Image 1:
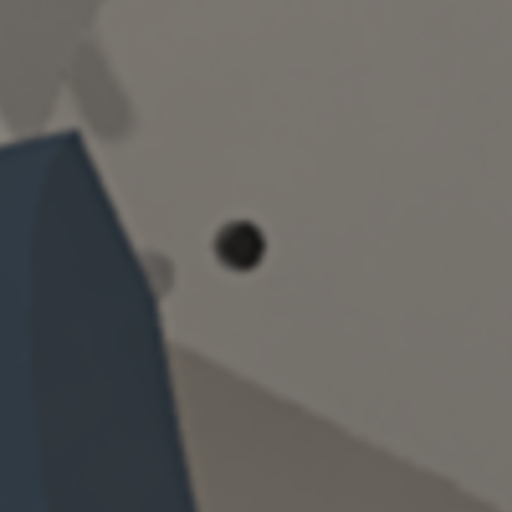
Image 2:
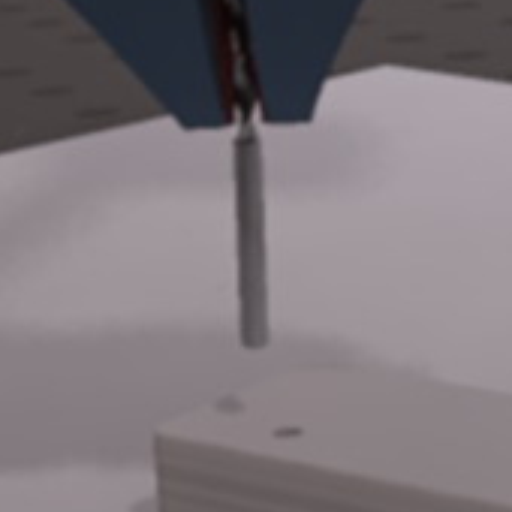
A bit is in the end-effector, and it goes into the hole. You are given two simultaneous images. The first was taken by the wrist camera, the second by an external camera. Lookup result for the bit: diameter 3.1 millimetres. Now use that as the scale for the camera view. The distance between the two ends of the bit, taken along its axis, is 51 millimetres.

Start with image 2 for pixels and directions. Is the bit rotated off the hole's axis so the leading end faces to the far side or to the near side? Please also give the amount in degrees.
far side, 1.3°
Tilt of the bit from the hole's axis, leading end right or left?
left
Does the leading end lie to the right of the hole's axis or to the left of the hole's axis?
left
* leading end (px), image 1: (150, 275)
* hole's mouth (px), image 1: (239, 246)
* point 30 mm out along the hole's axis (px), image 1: (80, 243)
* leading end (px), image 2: (254, 345)
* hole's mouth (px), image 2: (287, 432)
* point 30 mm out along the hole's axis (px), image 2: (269, 162)
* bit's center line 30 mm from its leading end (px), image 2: (244, 71)
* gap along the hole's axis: 10 mm
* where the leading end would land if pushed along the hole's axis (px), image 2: (261, 437)
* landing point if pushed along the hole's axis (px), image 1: (200, 274)
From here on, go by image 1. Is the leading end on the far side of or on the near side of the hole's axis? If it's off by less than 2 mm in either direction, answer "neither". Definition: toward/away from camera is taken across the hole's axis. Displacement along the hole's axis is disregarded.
far side
